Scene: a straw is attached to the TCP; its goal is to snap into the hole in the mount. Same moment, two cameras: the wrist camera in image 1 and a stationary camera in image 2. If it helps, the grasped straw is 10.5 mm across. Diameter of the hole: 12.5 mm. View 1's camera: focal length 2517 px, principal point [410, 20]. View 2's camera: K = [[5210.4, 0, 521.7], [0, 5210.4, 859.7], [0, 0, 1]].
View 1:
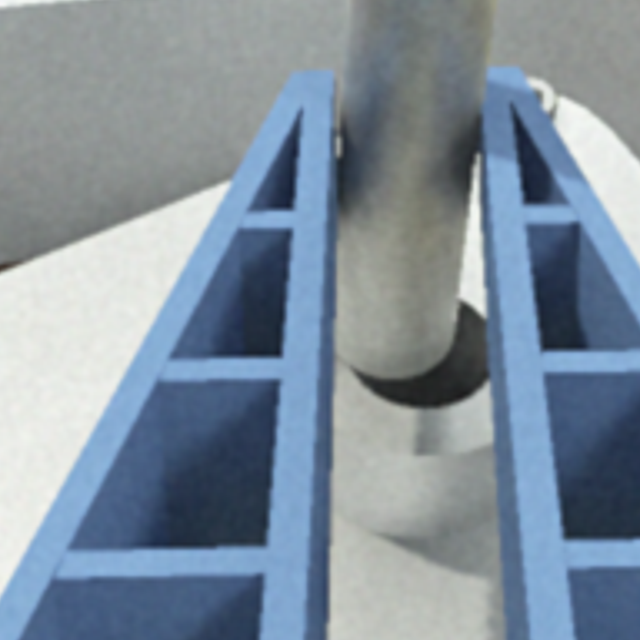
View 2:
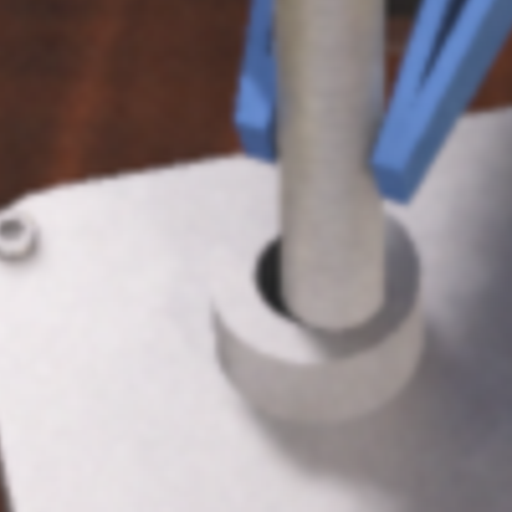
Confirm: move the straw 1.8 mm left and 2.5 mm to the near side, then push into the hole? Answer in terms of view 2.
Not yet. That move goes the wrong way. Swing the straw's rear end 4.9° to the near side, pivoting on its tip. Shift the straw 1.8 mm left and 2.5 mm to the far side. Then slide it straight in.

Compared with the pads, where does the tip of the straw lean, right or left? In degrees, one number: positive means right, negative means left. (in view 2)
+4.1
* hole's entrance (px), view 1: [422, 347]
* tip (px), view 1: [391, 324]
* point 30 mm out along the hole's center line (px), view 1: [443, 89]
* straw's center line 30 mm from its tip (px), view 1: [413, 91]
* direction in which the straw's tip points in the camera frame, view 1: [-0.06, 0.66, 0.75]
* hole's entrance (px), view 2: [315, 274]
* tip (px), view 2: [333, 289]
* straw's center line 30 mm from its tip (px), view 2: [330, 91]
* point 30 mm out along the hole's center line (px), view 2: [305, 97]
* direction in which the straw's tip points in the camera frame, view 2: [-0.02, 0.55, 0.84]
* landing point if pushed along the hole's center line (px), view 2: [333, 294]
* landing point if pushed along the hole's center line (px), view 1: [390, 331]

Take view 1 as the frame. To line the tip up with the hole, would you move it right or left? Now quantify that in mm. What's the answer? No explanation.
right, 2.7 mm

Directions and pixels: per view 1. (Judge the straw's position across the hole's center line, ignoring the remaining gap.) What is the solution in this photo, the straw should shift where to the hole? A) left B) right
B
